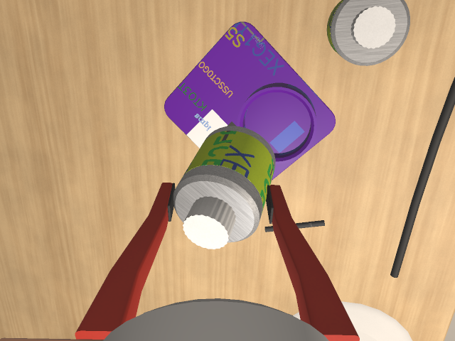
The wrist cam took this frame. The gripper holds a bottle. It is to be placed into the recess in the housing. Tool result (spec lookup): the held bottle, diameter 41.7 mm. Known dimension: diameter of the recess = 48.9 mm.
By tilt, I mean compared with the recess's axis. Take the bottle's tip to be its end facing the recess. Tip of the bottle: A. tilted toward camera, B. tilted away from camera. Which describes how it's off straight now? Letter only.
A

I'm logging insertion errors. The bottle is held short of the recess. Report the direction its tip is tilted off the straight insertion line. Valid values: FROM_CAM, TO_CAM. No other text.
TO_CAM

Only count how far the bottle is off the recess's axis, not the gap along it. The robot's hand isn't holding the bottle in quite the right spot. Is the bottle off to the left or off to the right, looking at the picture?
It's off to the left.

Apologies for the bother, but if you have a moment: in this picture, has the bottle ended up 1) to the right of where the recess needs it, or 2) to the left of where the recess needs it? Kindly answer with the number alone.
2
